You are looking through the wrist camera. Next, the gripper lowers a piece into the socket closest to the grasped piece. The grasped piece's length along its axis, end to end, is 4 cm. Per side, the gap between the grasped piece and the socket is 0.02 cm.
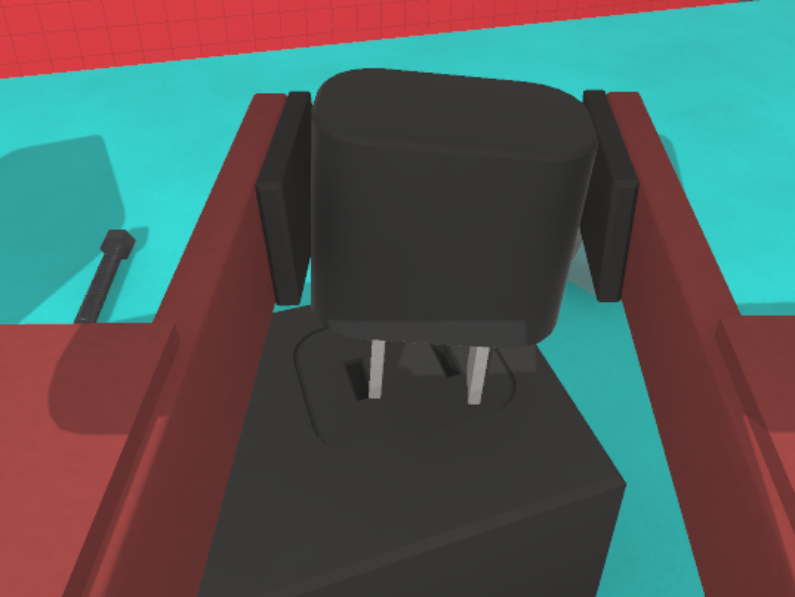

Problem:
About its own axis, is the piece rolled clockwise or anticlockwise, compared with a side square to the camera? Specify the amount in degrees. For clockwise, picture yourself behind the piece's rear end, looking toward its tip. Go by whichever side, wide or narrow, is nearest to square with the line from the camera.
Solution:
anticlockwise, 4°

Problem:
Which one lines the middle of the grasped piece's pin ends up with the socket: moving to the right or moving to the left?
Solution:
left

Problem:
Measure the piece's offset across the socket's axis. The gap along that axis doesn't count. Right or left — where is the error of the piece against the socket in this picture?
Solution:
Right

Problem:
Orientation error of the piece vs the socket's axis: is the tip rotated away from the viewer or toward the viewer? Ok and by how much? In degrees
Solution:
toward, 1°

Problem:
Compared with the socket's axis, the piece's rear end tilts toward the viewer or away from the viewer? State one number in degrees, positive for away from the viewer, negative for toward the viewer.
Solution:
+1

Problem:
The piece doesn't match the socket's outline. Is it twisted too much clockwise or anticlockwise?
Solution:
clockwise

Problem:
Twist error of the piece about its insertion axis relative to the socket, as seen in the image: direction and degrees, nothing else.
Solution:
clockwise 20°

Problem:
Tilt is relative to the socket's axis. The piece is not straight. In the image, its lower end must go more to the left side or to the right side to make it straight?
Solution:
right

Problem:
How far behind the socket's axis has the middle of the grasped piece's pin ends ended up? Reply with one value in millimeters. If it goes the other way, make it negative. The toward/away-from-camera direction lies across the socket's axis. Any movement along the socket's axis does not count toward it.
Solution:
-6

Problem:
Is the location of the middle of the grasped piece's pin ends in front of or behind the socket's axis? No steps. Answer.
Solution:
in front
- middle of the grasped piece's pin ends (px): (424,384)
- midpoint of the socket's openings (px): (403,367)
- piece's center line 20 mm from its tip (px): (438,264)
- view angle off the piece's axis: 44°
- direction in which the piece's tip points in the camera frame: [-0.11, 0.84, 0.53]
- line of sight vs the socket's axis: 44°
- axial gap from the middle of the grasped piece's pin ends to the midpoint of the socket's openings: 3 mm
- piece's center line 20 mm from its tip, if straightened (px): (429,265)
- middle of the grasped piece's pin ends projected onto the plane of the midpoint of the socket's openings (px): (424,401)
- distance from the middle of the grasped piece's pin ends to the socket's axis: 7 mm
